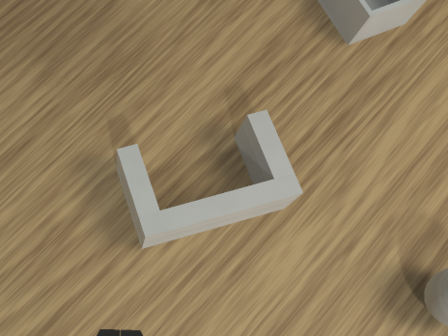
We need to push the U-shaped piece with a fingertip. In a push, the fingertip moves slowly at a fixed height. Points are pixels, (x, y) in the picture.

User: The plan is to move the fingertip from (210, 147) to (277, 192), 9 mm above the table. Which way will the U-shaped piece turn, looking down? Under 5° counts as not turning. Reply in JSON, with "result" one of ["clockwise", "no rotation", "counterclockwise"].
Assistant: {"result": "clockwise"}
